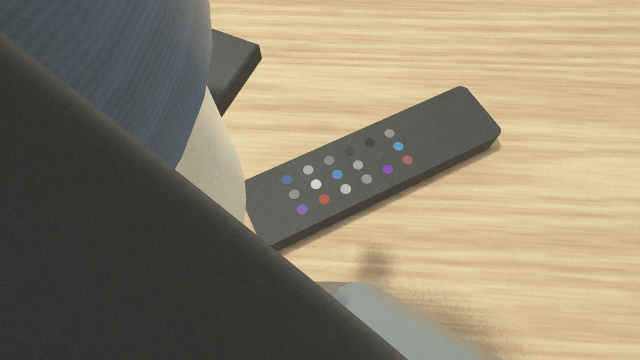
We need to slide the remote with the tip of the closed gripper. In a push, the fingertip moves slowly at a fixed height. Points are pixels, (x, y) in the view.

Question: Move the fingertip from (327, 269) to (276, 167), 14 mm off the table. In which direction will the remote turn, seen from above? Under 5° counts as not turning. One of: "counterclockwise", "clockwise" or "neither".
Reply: clockwise
